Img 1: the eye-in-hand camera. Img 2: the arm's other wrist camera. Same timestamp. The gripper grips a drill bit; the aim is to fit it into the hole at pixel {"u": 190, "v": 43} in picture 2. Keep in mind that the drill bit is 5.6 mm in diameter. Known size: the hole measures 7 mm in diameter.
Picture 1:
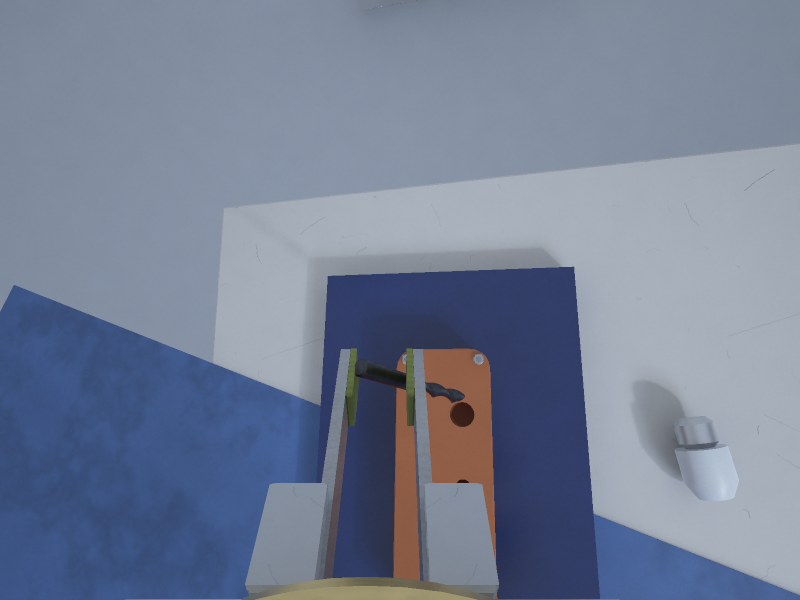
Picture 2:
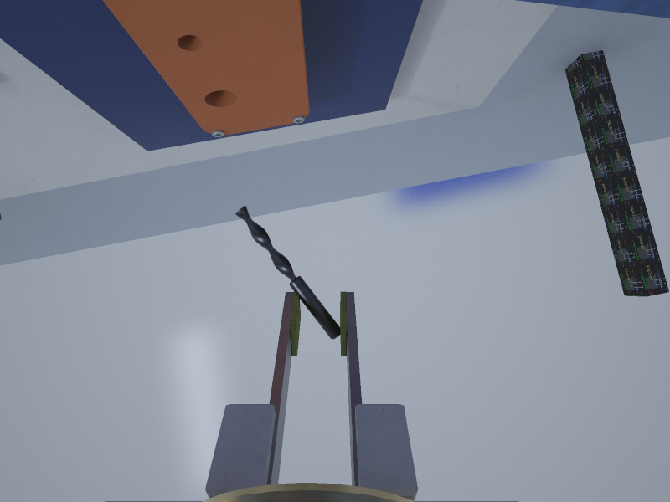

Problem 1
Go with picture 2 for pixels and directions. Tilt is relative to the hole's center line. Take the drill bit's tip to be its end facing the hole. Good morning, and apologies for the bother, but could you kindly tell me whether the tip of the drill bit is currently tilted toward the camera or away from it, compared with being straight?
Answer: Toward
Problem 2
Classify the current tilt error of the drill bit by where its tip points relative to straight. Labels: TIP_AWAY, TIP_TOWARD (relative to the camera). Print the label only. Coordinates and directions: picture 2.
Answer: TIP_TOWARD
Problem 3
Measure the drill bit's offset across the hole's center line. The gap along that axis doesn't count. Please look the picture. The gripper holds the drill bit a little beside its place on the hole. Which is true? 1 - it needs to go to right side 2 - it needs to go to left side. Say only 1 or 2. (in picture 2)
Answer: 2
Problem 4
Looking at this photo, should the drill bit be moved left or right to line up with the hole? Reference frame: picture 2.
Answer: It should be moved left.
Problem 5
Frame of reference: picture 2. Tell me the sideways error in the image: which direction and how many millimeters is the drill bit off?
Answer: Right, 7 mm
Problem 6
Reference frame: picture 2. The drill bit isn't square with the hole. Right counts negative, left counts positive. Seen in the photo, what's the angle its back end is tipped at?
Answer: -27.7°
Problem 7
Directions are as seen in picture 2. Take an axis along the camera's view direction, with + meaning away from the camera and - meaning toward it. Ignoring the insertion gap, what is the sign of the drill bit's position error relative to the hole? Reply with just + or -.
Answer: +
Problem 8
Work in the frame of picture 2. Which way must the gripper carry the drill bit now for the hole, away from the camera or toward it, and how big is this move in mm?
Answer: Toward the camera, 40 mm.
